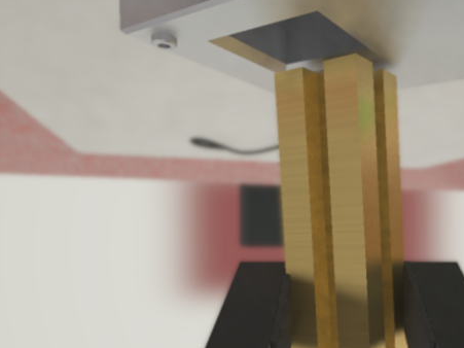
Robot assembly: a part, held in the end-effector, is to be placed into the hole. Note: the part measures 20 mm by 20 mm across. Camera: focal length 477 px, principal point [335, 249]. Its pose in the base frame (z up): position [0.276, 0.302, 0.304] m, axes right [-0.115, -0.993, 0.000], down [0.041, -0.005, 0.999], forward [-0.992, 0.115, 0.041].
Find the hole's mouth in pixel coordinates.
[298, 49]

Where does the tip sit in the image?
[337, 74]

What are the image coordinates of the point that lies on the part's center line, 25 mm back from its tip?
[343, 187]

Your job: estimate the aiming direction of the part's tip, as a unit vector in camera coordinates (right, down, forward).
[-0.05, -1.00, -0.07]

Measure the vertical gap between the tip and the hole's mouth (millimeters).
2.0

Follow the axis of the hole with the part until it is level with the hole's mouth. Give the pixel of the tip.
[337, 65]

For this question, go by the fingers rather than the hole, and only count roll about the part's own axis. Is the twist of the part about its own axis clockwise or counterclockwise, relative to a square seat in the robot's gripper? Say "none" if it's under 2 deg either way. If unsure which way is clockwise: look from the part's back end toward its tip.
counterclockwise

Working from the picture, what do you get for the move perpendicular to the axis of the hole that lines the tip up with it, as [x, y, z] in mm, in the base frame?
[10.4, 6.8, 0.0]

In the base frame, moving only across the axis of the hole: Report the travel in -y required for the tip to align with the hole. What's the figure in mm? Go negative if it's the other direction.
-6.8

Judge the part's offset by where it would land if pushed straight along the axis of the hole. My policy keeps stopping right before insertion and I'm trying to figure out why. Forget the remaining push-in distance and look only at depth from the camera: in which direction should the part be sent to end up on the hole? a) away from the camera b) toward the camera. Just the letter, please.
b

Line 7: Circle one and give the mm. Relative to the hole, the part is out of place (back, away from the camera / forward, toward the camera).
Back, away from the camera, 9.3 mm

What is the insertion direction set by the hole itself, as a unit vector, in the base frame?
[0.00, 0.00, -1.00]

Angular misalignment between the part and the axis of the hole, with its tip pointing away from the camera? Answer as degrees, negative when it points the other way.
-2

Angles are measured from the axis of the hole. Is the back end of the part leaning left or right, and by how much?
Right, 3°

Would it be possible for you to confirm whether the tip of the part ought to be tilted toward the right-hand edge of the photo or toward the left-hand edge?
It ought to be tilted toward the right-hand edge.

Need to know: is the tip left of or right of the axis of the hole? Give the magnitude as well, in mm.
8.3 mm right

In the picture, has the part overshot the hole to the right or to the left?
It has overshot to the right.

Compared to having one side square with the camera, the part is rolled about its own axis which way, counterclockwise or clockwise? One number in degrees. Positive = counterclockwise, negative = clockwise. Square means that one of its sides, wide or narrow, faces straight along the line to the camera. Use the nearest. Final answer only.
30
